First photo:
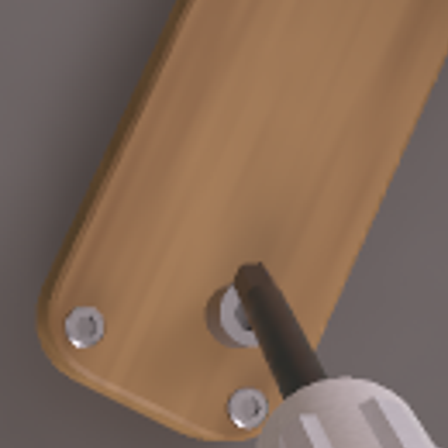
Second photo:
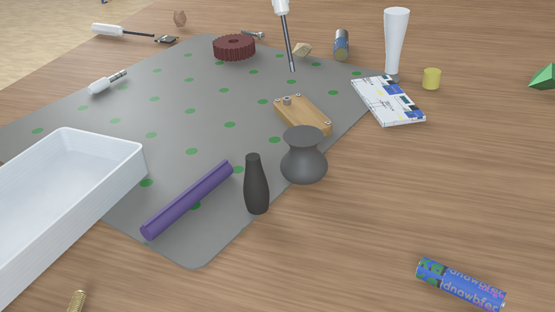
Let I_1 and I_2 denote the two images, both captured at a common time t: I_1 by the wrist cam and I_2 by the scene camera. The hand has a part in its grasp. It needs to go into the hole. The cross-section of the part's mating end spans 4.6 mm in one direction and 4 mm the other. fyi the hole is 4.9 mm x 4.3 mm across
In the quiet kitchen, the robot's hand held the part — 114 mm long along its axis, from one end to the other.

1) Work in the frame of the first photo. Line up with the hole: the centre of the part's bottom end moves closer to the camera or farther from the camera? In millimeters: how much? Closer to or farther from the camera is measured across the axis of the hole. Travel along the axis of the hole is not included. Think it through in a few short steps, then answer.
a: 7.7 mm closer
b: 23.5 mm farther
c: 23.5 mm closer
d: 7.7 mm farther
The first photo: tip at (252, 280), hole at (252, 312)
The second photo: tip at (293, 72), hole at (286, 98)
Let g be the gap along the axis, d the offset away from the first photo's camera, and s the offset downward in the first photo
s ≈ -3.8 mm
In the first photo it looks 0.7 mm out along the axis: 0.31 g + 0.95 d + 0.02 s = 0.7
In the second photo it looks 25.2 mm out along the axis: 0.88 g - 0.41 d + 0.23 s = 25.2
Solving: g = 26.0 mm, d = -7.7 mm
Answer: d

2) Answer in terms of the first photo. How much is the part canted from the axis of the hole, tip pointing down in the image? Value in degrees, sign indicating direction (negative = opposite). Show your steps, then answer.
Tip at (252, 280)
50 mm back along its center line: (325, 429)
If it were straight, that would be at (431, 239)
The difference has a component of 166.0 px down in the image
At about 11.46 px/mm, that's 166.0 / 11.46 = 14.5 mm
Its back end leans asin(14.5 / 50) = 17° that way, so its tip points up in the image
Answer: -17

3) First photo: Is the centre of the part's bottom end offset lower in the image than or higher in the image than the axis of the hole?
Higher

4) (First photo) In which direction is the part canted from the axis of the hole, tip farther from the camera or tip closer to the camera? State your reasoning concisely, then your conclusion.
Tip at (252, 280)
50 mm back along its center line: (325, 429)
If it were straight, that would be at (431, 239)
The difference has a component of 126.0 px closer to the camera
At about 10.82 px/mm, that's 126.0 / 10.82 = 11.6 mm
Its back end leans asin(11.6 / 50) = 13° that way, so its tip points farther from the camera
Answer: Farther

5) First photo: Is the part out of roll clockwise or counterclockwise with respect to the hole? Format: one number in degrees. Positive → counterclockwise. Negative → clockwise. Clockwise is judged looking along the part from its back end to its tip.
+5
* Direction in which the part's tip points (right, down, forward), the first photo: [-0.01, -0.28, 0.96]
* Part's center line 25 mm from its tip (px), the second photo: (288, 46)
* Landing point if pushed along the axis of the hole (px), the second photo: (293, 95)
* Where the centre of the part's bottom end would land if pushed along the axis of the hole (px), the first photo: (187, 294)
